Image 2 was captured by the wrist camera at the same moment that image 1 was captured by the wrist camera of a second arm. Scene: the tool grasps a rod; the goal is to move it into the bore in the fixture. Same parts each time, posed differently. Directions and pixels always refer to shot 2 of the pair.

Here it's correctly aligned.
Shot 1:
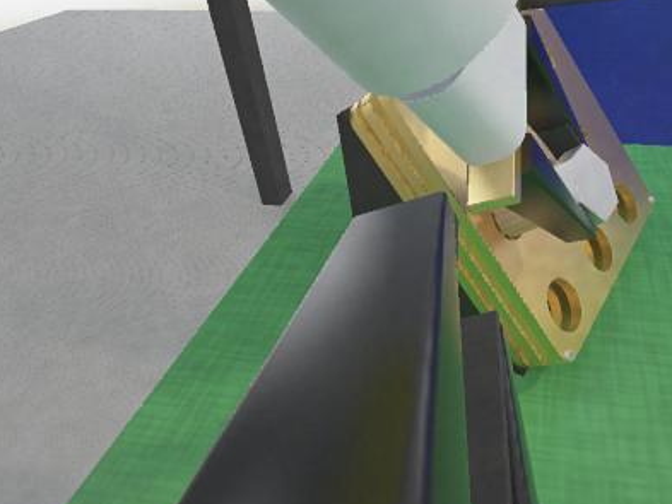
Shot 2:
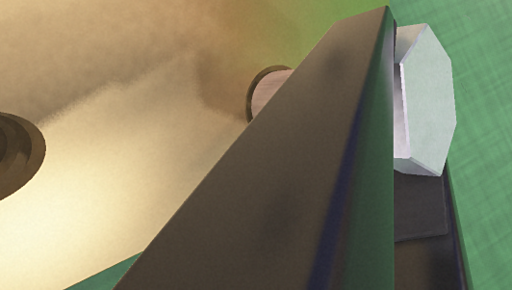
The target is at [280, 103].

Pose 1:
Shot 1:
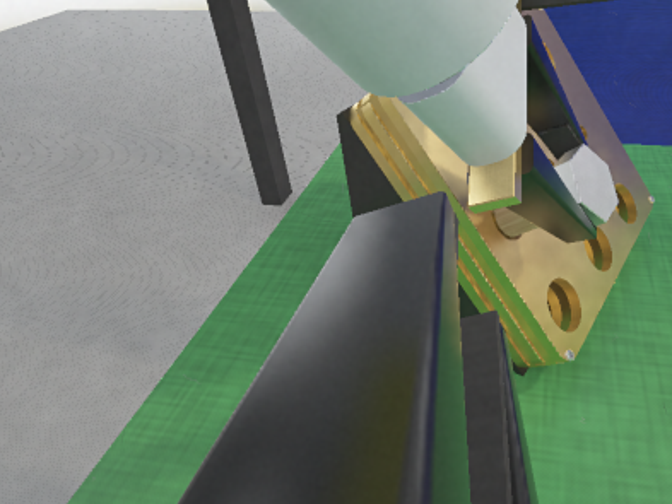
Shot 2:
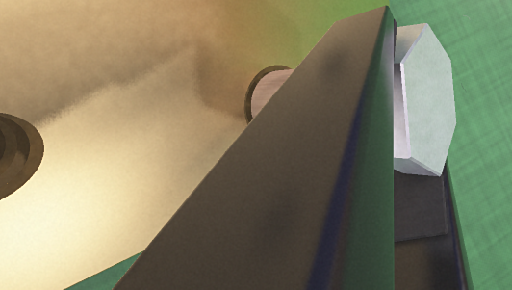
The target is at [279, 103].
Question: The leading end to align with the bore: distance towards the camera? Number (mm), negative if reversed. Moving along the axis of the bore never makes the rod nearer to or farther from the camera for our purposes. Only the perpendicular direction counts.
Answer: 0
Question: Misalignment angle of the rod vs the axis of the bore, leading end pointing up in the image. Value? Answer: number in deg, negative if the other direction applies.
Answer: 0
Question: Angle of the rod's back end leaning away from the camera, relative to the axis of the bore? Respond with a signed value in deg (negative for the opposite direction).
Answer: 0
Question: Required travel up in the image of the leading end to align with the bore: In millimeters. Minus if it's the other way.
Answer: 0
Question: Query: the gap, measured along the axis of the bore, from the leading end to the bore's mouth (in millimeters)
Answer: 0 mm

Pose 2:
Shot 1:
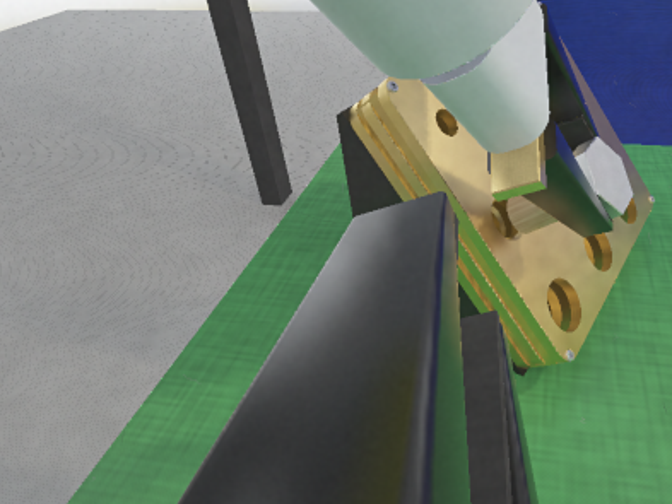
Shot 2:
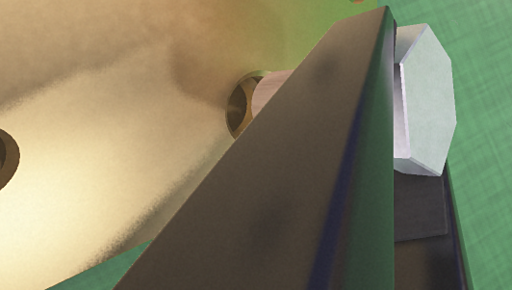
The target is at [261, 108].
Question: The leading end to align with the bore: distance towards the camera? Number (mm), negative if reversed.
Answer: +1
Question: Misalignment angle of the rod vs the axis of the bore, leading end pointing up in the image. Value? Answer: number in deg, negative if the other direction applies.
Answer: -2
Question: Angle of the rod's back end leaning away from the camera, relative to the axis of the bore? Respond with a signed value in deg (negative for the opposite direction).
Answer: -1
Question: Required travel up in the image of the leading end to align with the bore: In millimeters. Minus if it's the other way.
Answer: -2
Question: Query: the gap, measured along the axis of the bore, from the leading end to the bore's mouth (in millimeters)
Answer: 7 mm

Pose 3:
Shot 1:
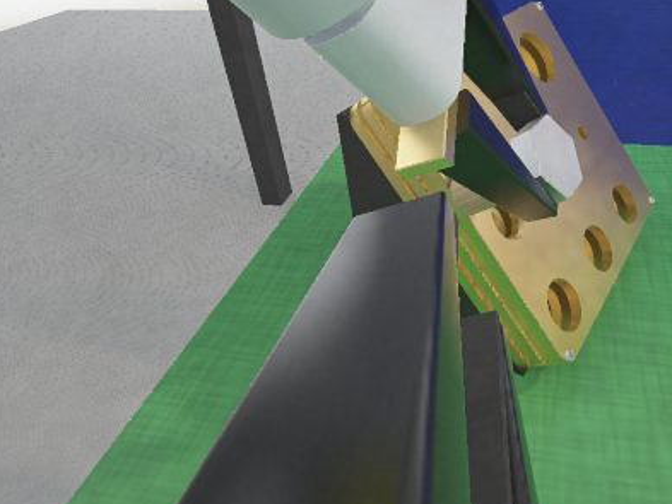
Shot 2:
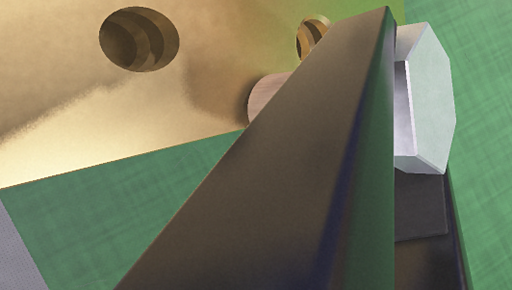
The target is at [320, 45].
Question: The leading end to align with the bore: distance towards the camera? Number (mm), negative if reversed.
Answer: -27
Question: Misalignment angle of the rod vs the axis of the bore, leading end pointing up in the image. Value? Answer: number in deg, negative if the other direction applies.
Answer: -1
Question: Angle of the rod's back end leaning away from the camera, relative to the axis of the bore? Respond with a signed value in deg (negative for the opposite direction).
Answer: +3
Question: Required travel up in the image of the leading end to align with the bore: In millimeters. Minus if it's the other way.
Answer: +22
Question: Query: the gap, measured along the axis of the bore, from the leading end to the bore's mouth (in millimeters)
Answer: 3 mm
